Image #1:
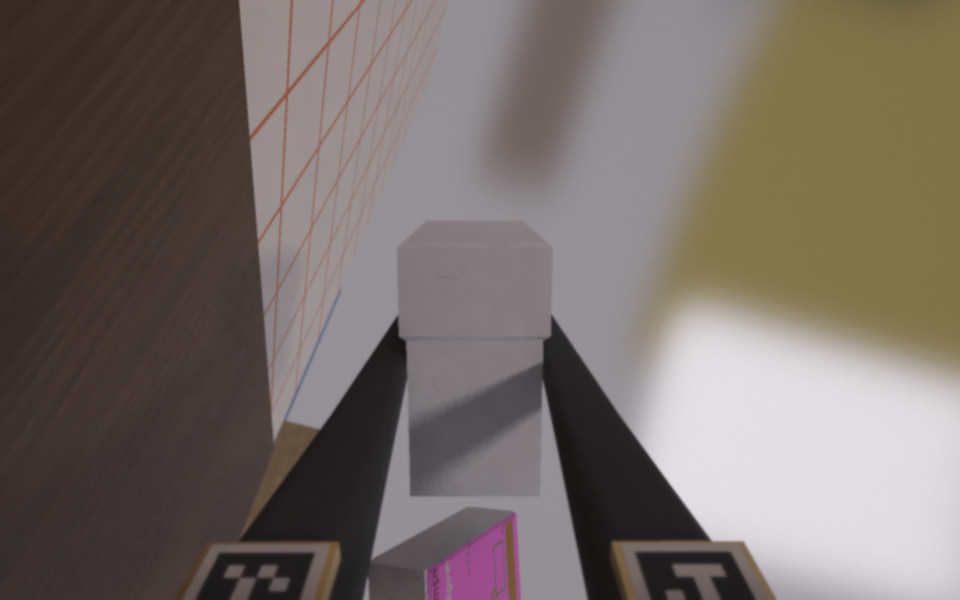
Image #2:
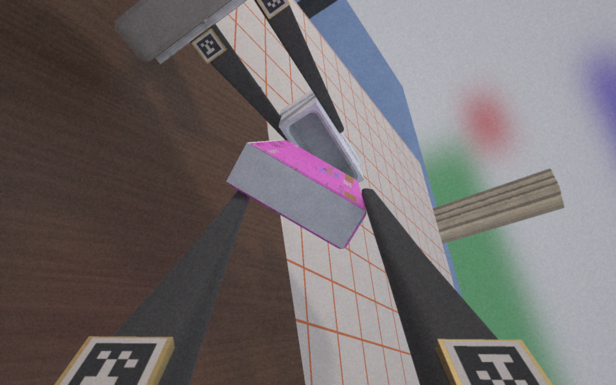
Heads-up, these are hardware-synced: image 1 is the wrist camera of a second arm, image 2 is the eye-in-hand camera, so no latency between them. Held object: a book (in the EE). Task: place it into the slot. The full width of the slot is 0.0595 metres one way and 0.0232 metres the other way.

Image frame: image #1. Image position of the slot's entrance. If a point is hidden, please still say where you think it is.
[475, 438]
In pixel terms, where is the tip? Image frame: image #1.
[450, 533]
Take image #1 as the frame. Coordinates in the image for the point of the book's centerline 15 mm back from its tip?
[452, 583]
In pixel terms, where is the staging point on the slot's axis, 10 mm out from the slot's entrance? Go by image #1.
[475, 470]
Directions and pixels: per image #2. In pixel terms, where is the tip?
[314, 173]
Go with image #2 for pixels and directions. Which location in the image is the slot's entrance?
[322, 154]
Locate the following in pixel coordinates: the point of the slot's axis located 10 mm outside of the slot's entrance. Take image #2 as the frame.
[323, 158]
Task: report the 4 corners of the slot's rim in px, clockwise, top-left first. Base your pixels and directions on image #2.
[286, 128], [314, 110], [357, 178], [330, 194]
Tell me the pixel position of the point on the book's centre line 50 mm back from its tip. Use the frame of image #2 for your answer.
[307, 182]
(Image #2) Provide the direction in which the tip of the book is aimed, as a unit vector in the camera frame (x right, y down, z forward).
[0.10, -0.14, 0.98]
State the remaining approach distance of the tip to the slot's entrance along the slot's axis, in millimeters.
31 mm
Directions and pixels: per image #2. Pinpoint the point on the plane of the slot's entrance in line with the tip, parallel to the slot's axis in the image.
[313, 159]
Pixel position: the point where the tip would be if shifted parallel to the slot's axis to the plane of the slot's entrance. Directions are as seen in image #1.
[449, 438]
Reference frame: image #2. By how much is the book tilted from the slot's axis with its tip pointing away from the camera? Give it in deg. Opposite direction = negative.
14
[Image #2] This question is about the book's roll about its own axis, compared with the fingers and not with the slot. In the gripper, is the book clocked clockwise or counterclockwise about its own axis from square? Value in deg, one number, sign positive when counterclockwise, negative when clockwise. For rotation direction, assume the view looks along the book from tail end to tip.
-29
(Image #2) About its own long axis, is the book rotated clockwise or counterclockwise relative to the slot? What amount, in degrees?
counterclockwise, 28 degrees
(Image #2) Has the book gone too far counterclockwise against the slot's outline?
Yes
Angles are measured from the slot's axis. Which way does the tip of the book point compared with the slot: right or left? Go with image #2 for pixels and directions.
Right
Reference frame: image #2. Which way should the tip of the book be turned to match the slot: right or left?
Left
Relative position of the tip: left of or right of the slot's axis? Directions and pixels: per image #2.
left
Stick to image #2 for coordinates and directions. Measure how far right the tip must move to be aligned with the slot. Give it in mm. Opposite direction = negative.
7
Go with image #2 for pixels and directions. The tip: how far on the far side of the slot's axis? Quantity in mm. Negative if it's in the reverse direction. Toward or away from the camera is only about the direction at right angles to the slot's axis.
3
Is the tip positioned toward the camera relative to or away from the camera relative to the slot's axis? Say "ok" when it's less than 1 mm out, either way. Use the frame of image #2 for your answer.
away
